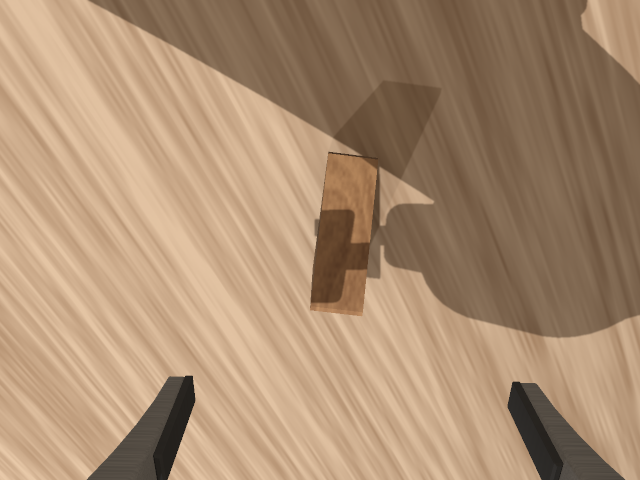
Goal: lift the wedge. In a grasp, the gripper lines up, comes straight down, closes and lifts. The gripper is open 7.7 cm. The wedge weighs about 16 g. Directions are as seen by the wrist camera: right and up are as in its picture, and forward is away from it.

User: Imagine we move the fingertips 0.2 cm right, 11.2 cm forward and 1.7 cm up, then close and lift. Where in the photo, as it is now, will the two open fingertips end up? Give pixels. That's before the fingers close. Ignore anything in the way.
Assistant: (258, 280) and (421, 283)

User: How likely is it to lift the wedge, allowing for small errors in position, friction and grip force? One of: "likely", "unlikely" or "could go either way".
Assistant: could go either way

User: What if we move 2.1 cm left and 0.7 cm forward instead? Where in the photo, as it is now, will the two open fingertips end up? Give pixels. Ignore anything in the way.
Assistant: (121, 379) and (417, 384)

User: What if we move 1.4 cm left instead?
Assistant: (136, 387) and (450, 393)

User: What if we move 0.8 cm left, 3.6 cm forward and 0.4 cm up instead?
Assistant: (199, 341) and (441, 346)

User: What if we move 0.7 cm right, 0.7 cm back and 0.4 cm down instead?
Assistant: (218, 412) and (551, 418)
